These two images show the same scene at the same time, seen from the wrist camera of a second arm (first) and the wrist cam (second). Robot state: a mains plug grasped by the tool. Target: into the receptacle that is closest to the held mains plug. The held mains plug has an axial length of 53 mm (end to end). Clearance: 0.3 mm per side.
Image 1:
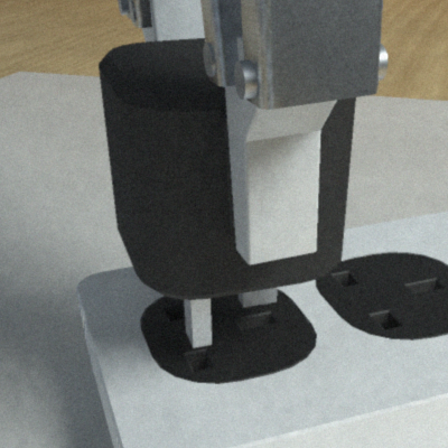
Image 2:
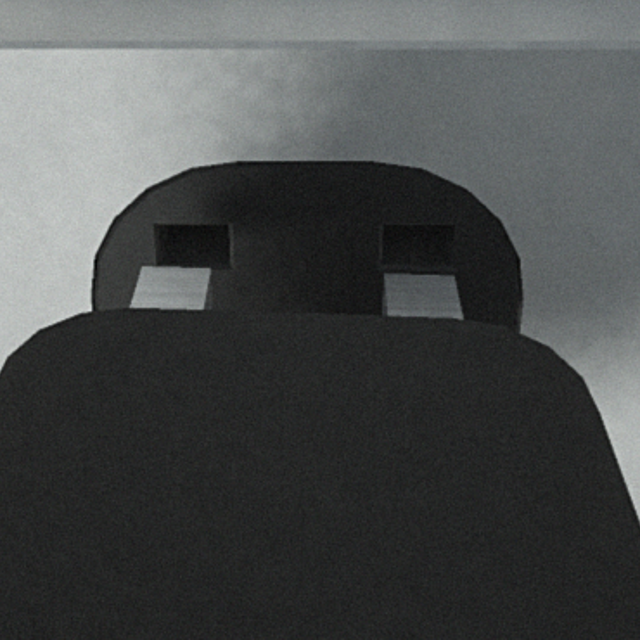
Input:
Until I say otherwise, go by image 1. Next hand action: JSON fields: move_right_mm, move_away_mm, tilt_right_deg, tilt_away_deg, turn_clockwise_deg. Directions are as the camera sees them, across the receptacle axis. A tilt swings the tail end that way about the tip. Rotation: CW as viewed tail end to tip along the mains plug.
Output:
{"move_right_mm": -0.3, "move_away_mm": 0.9, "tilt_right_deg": -2, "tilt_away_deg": 1, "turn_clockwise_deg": -1}
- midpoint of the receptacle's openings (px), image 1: (226, 326)
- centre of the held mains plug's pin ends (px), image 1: (226, 307)
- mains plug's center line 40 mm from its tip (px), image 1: (223, 132)
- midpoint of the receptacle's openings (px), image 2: (305, 326)
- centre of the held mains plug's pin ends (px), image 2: (296, 366)
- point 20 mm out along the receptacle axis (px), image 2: (307, 491)
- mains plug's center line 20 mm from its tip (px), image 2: (288, 560)
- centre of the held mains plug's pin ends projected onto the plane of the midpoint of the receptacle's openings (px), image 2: (296, 326)
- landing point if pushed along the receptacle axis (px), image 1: (227, 328)
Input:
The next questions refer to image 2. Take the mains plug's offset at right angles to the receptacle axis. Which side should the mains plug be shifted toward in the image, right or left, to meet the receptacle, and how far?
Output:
Right, 1.0 mm
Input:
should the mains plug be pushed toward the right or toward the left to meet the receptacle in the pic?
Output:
toward the right
